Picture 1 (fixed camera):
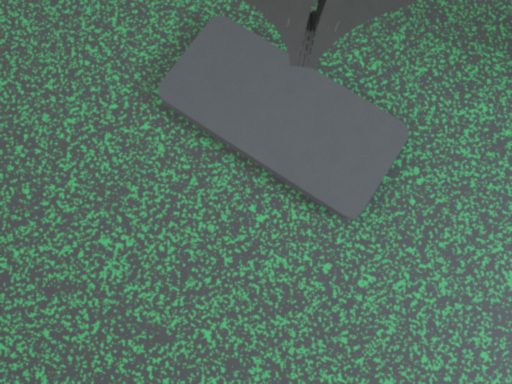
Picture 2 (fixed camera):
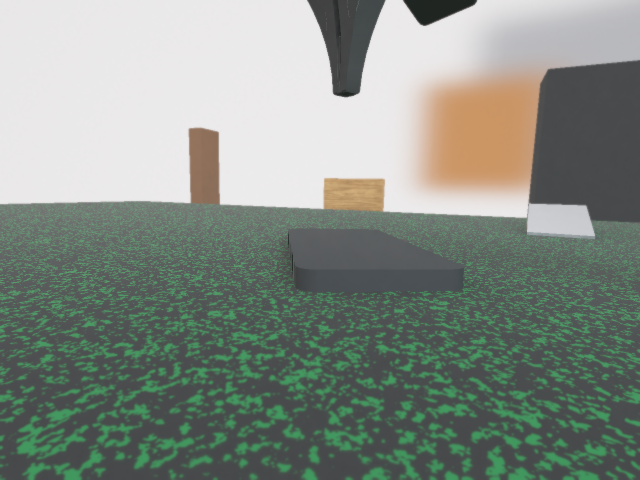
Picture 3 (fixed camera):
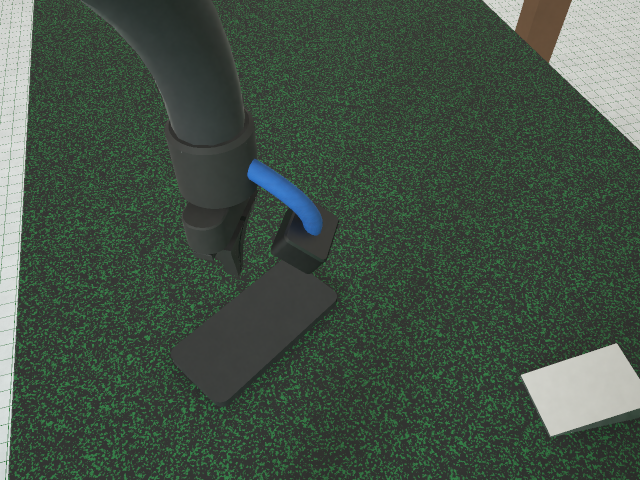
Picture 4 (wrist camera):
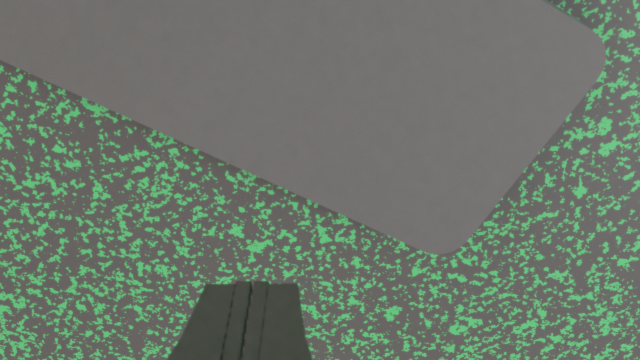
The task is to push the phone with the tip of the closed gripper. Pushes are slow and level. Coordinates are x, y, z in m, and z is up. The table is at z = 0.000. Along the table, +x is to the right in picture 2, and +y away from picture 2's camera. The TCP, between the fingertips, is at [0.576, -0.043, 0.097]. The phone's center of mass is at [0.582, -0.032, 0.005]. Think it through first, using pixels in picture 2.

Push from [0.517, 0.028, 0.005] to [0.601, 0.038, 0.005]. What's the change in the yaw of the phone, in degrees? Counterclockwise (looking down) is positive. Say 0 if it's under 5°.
Center of mass: [350, 249]
Path: [263, 235] to [366, 236]
Looking along the push, its line passes 0.067 m left of the center of mass.
Pushing on the left turns it clockwise.
Answer: -36
